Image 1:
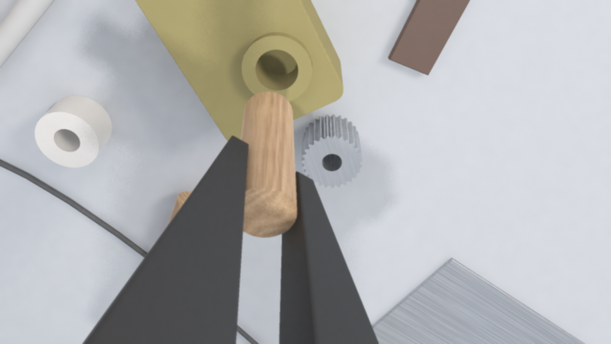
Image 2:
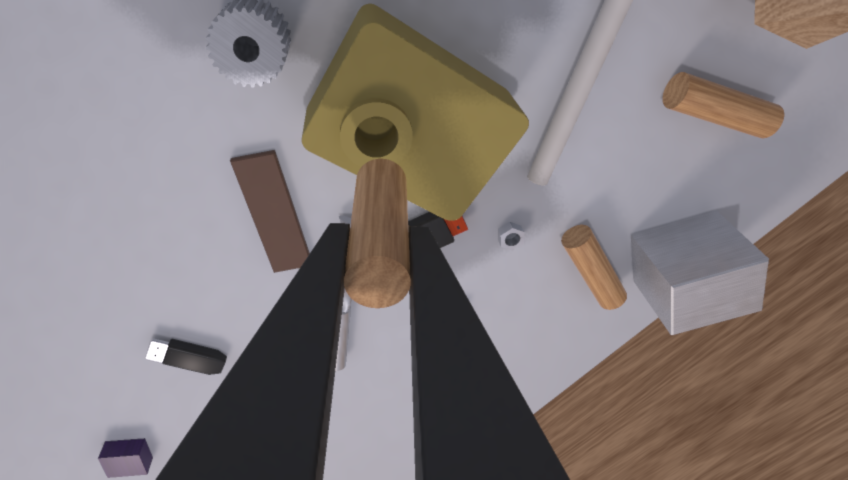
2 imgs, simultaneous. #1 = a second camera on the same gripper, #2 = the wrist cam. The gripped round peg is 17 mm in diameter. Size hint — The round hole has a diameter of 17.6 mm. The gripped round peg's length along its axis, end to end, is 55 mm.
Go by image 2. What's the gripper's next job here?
Tilt the gripped round peg's back end 4 degrees right, pivoting on its tip. Shift the gripped round peg 1.1 mm to the far side. Then guide it straight in.
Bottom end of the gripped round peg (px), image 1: [268, 113]
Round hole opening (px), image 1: [276, 70]
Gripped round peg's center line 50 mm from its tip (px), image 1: [264, 200]
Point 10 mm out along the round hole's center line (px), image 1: [275, 79]
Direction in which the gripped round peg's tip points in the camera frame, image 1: [-0.04, -0.56, 0.83]
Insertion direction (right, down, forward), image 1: [0.02, -0.52, 0.85]
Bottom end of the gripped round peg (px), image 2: [381, 181]
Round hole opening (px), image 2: [376, 137]
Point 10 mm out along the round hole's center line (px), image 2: [377, 148]
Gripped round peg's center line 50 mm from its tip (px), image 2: [377, 270]
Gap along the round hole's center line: 39.1 mm
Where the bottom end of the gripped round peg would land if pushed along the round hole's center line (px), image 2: [376, 135]
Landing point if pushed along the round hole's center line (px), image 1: [275, 72]
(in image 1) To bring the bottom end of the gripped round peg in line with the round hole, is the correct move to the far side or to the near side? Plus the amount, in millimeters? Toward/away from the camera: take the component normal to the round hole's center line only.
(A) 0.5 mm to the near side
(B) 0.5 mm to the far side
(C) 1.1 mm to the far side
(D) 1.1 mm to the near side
D
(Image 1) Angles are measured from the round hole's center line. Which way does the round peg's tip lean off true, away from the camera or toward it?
Toward
